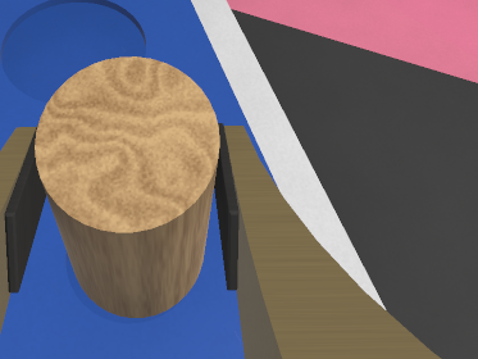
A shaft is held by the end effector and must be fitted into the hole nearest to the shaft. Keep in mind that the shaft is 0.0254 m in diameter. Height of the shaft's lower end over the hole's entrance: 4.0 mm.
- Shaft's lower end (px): [138, 244]
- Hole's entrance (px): [132, 254]
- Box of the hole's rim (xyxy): [66, 195, 198, 323]
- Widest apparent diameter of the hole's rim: 133 px
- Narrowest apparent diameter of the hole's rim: 127 px
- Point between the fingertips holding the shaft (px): [131, 156]
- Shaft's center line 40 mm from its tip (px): [130, 164]
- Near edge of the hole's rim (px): [131, 323]
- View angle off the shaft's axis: 16 degrees
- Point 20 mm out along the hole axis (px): [132, 199]
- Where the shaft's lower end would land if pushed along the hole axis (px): [137, 254]

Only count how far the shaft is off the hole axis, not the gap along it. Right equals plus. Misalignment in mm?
1 mm

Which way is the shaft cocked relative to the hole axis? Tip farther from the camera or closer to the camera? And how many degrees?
Farther, 11 degrees

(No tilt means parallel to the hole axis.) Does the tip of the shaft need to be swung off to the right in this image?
No.

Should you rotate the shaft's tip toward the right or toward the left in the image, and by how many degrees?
Toward the left, 2°
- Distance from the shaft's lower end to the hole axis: 1 mm
